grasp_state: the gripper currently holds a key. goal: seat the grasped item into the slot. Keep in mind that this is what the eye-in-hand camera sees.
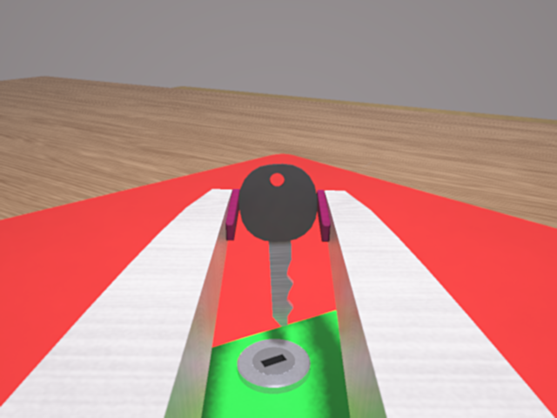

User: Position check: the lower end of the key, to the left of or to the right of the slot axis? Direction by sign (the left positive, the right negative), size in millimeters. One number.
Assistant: -3.2
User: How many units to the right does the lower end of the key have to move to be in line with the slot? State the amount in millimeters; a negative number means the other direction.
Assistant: -3.2
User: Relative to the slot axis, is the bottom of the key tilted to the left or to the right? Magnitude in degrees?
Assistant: 2.2 degrees right
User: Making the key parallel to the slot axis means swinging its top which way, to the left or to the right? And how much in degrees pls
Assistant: 2.2 degrees right
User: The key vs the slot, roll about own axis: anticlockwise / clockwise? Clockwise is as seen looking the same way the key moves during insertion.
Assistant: Clockwise
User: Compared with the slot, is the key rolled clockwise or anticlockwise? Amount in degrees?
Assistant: 26.7 degrees clockwise
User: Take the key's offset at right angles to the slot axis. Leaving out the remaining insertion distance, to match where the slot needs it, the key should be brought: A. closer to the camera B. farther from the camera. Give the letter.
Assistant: A
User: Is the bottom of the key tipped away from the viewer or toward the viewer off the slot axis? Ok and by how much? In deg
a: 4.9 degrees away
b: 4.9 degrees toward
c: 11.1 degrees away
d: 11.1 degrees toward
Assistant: d
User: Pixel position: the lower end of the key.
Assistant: (284, 324)
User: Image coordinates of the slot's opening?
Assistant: (273, 360)
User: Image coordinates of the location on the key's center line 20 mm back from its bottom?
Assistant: (281, 259)
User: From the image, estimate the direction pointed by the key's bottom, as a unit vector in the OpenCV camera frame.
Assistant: [0.05, 0.98, 0.18]
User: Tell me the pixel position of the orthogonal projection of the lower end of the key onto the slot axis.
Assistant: (273, 336)
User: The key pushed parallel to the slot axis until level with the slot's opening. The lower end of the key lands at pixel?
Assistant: (284, 347)
